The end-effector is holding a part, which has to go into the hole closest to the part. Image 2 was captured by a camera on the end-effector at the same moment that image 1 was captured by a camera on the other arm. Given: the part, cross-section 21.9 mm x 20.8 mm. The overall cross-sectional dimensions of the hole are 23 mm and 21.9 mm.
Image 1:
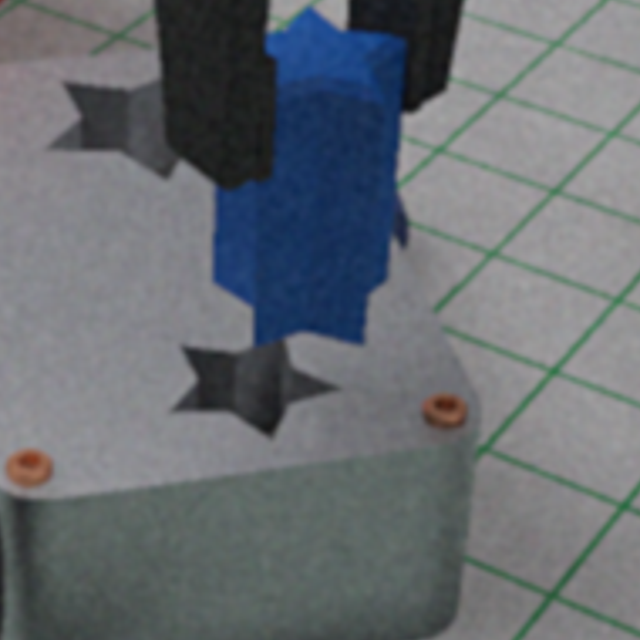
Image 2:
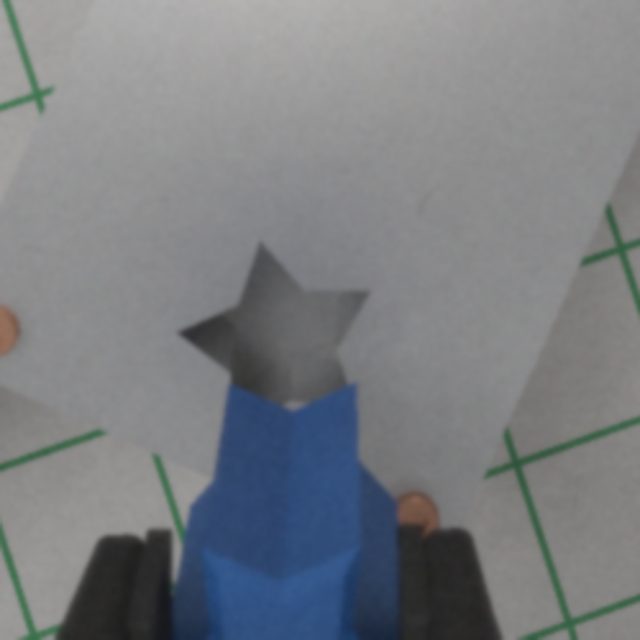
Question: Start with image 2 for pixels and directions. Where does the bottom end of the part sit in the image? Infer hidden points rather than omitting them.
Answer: (294, 465)
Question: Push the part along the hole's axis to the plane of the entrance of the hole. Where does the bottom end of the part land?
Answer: (294, 408)
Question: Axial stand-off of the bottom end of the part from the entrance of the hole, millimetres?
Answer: 15.7 mm
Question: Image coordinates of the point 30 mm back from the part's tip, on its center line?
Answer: (284, 619)
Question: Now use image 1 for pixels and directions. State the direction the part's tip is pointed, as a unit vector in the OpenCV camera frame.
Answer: [-0.04, 0.74, 0.67]
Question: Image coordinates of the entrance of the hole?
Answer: (249, 383)
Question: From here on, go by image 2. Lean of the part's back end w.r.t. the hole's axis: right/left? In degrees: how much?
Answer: left, 1°
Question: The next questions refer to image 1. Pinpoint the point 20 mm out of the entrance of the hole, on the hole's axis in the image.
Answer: (254, 254)
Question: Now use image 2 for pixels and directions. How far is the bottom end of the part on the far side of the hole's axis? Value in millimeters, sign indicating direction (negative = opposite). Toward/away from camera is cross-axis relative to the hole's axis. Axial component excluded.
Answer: 7.4
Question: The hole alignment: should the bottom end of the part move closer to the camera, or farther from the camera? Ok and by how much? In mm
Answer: closer, 7.4 mm
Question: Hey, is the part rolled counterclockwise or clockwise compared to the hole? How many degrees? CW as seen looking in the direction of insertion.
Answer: counterclockwise, 25°
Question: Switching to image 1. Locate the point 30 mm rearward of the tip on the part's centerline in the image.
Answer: (314, 101)
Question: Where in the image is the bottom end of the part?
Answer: (301, 306)
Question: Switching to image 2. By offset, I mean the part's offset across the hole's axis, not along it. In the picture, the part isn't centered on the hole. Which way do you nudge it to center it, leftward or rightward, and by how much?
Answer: Leftward, 1.8 mm
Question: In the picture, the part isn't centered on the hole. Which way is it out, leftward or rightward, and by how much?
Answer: Rightward, 1.8 mm
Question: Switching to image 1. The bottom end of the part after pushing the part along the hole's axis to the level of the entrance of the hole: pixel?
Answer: (296, 407)
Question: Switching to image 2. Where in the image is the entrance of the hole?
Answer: (280, 343)
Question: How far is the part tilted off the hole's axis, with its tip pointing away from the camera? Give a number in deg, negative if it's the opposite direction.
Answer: -2
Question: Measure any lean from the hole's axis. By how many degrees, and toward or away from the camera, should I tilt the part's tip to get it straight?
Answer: 2 degrees, away from the camera.
